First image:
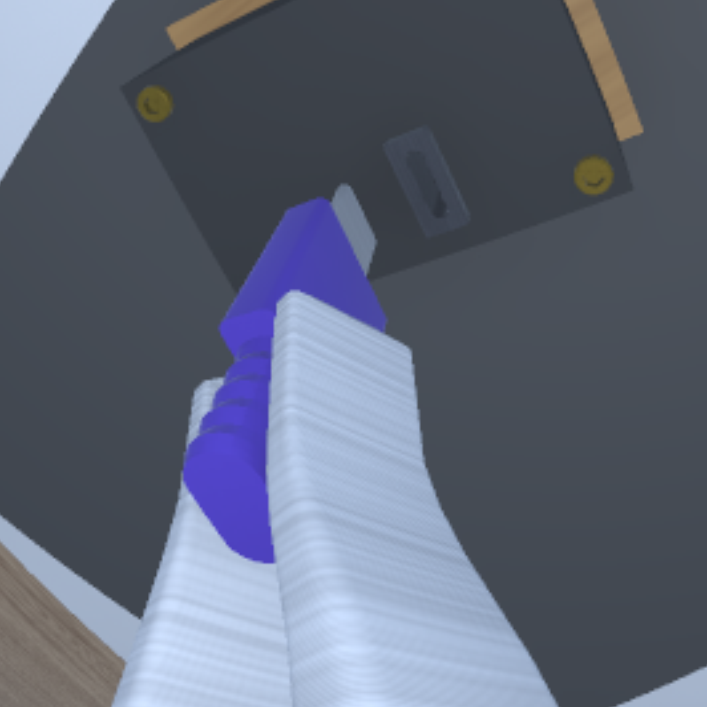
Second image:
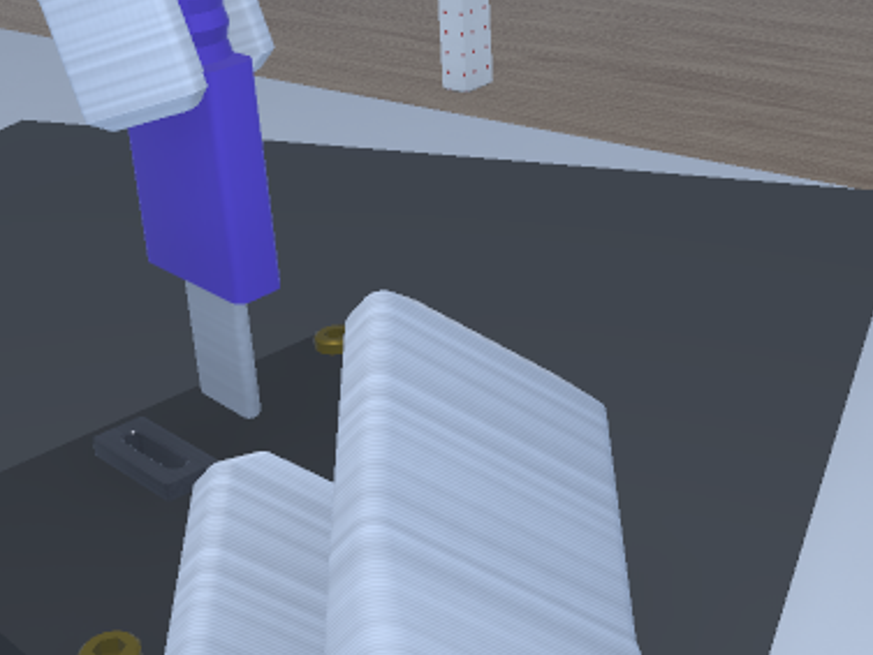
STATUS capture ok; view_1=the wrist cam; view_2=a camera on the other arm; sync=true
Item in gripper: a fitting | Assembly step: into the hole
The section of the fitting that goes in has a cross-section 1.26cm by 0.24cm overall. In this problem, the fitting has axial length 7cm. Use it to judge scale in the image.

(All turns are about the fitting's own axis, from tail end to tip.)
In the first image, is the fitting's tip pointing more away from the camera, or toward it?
Away
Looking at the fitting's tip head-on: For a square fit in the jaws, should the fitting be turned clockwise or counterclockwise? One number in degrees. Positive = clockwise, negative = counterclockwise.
27
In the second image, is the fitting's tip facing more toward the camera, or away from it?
Away
